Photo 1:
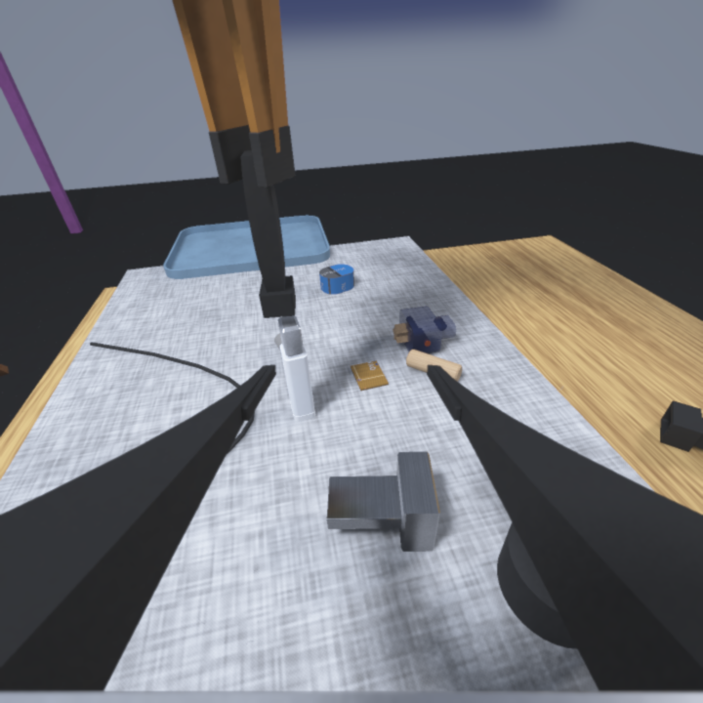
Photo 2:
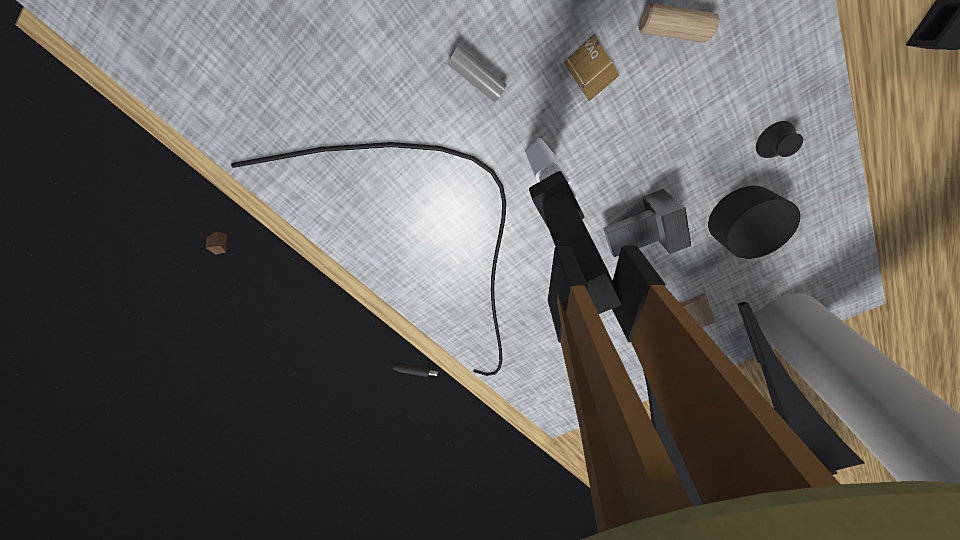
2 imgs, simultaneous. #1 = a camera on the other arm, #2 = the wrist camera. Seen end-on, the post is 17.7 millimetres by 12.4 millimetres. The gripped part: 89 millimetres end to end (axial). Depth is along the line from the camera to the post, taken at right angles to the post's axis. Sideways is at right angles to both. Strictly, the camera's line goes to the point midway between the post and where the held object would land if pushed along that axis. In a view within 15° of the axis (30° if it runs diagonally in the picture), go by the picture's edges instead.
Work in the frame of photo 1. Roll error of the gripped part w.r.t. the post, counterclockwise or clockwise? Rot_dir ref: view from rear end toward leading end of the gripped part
clockwise
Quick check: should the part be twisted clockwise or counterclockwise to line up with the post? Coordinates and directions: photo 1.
counterclockwise
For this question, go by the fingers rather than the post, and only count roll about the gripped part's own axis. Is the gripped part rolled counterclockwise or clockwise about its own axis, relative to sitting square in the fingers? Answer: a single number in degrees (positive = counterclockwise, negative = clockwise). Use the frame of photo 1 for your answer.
32
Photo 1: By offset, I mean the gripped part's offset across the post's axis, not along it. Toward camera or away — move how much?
5 mm toward the camera.
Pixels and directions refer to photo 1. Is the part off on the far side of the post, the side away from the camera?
Yes
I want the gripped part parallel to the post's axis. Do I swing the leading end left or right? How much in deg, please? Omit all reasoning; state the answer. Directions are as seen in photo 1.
0°
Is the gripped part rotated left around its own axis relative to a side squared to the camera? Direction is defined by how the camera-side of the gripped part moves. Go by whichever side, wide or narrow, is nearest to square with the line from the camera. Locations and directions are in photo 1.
yes
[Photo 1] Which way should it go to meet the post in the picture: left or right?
Right
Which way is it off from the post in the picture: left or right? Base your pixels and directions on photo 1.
Left
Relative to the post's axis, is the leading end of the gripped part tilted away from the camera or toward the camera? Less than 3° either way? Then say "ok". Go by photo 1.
ok
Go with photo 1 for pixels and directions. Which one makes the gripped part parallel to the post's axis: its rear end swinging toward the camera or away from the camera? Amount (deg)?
0°
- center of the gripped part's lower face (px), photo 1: (280, 307)
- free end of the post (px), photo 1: (288, 321)
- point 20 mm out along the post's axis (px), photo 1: (284, 293)
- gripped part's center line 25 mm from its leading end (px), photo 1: (274, 271)
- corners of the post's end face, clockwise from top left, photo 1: (279, 317), (293, 314), (297, 325), (283, 328)
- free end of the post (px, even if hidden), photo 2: (560, 193)
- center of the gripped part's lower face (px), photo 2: (553, 197)
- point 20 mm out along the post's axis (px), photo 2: (567, 207)
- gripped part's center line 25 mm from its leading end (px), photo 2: (562, 216)
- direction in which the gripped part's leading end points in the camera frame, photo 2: [-0.01, -0.56, 0.83]
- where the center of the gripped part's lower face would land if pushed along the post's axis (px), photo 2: (550, 191)
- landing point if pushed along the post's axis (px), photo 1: (282, 318)
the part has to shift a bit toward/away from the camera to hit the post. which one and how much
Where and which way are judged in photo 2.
away, 4 mm
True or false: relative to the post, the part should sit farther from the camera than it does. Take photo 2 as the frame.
True
